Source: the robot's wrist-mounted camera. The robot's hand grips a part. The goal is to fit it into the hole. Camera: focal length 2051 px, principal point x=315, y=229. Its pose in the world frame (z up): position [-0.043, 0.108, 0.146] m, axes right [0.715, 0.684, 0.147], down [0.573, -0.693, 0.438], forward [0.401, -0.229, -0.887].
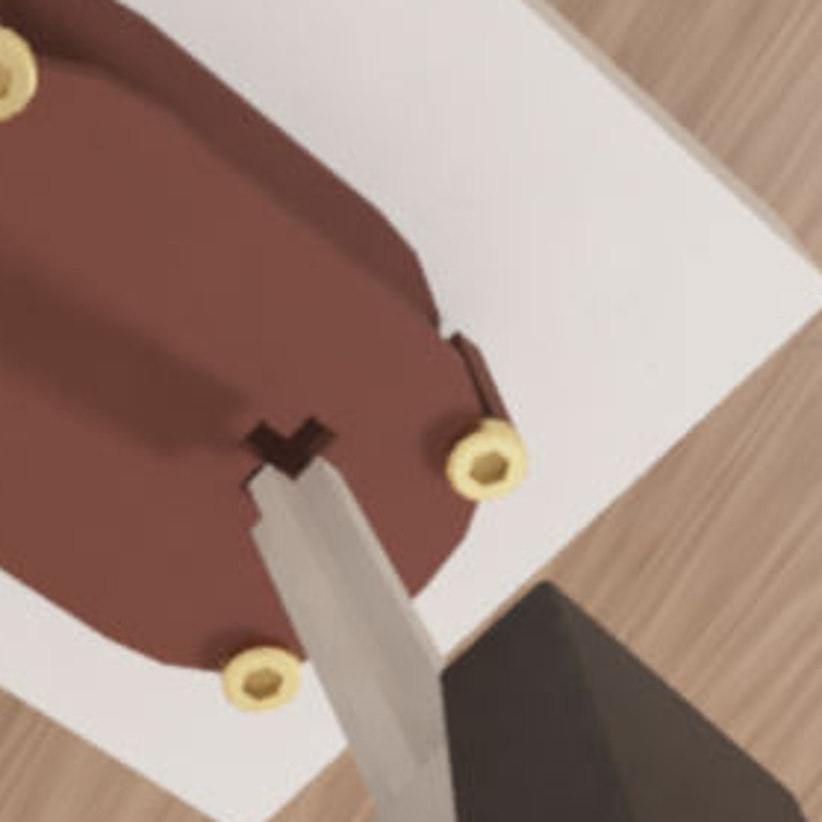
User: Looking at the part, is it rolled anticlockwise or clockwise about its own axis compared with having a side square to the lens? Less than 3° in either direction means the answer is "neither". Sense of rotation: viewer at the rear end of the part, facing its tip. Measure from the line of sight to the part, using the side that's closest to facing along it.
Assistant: Anticlockwise
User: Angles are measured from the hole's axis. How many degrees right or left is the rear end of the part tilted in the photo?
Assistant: 7° right.
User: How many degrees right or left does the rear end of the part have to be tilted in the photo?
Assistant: 7° left.
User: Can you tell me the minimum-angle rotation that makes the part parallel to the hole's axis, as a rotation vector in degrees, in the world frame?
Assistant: [8, 0, 0]
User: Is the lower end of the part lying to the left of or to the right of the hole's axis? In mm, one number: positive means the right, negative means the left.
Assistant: -0.2
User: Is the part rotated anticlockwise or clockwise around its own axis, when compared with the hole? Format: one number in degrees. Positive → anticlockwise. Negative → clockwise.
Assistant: 0
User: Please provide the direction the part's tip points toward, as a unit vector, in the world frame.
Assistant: [-0.01, -0.14, -0.99]
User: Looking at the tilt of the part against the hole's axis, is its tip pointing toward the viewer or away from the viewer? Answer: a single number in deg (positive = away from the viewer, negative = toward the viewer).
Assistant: 4
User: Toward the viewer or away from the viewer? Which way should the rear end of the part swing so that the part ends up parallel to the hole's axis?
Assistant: Away
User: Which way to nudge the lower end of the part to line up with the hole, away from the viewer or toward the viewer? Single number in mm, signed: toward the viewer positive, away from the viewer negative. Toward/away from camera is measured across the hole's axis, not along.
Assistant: 0.0
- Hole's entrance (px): x=287, y=462
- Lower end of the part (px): x=294, y=501
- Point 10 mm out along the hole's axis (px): x=305, y=533
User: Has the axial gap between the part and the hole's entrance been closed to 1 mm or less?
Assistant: No
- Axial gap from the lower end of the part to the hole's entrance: 5.4 mm
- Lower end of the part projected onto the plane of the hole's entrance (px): x=285, y=463
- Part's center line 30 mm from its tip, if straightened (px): x=359, y=760
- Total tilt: 8°
